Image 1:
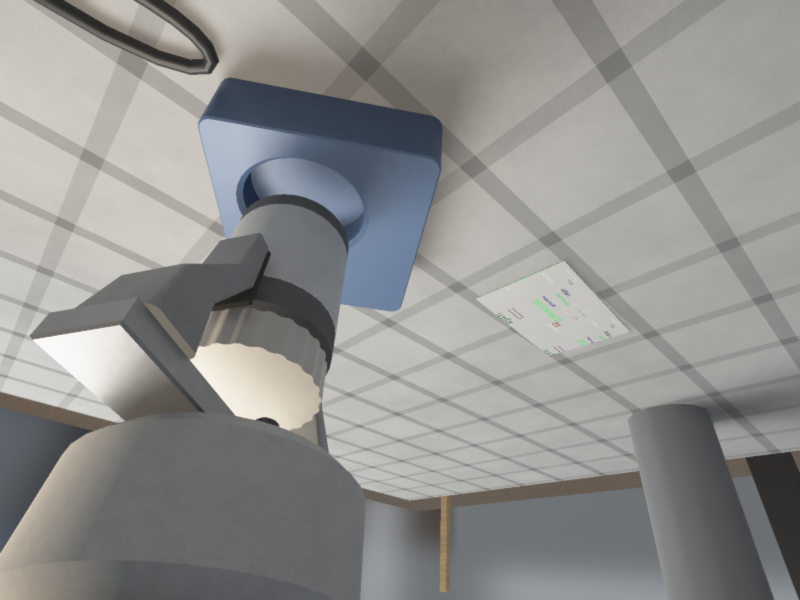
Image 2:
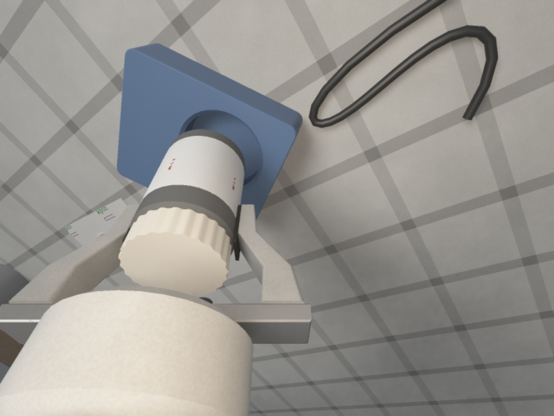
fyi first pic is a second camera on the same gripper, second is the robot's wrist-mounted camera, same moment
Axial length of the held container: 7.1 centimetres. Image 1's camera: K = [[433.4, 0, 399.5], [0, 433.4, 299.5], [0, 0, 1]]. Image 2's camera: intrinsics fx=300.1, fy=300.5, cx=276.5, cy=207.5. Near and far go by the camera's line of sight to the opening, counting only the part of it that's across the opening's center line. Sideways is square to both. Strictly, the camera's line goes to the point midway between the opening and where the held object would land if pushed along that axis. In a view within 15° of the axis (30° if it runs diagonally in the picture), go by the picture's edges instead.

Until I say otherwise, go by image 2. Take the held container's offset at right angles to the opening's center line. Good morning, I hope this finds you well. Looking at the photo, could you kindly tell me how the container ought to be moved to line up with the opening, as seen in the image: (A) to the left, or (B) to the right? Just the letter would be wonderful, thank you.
B
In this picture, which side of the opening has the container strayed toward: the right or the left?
It has strayed toward the left.
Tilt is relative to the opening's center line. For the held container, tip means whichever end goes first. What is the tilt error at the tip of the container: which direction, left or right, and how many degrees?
Left, 14°
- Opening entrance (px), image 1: (303, 212)
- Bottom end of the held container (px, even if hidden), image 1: (295, 240)
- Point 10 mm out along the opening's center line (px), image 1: (298, 230)
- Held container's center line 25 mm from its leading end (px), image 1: (281, 282)
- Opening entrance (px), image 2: (219, 154)
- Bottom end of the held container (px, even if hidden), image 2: (207, 162)
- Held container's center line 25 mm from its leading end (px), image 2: (198, 191)
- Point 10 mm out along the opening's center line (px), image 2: (213, 162)
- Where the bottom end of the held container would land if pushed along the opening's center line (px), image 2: (216, 152)
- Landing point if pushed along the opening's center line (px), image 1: (302, 215)
